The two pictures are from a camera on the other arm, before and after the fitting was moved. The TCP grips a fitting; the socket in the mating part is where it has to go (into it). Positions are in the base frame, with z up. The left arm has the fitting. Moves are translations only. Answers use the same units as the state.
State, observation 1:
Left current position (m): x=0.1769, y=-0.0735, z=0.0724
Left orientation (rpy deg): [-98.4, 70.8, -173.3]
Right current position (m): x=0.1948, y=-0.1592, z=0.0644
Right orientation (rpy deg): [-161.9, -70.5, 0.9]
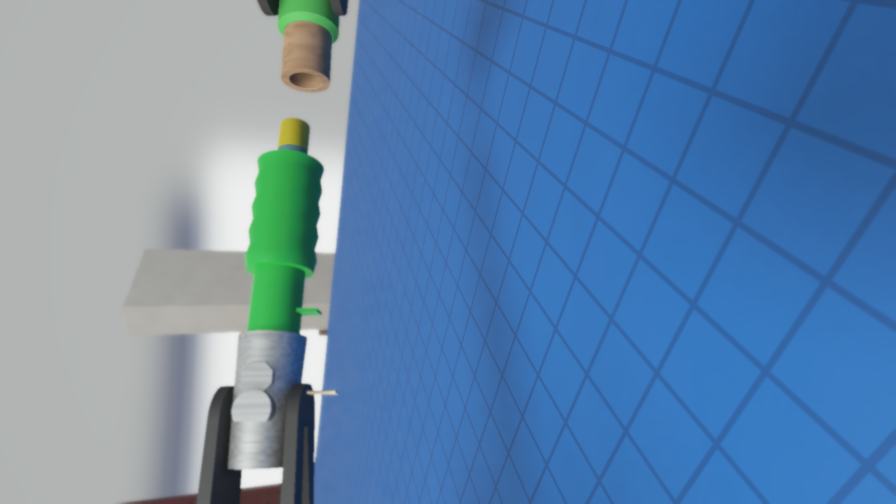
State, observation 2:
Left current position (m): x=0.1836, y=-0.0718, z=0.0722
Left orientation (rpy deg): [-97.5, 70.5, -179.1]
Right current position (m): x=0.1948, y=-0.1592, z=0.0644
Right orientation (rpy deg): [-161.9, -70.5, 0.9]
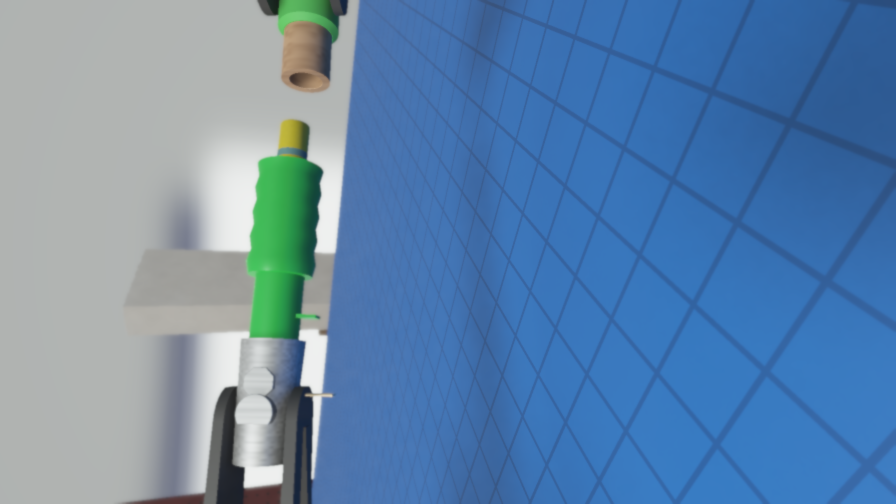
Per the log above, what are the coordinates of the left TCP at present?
x=0.1836, y=-0.0718, z=0.0722
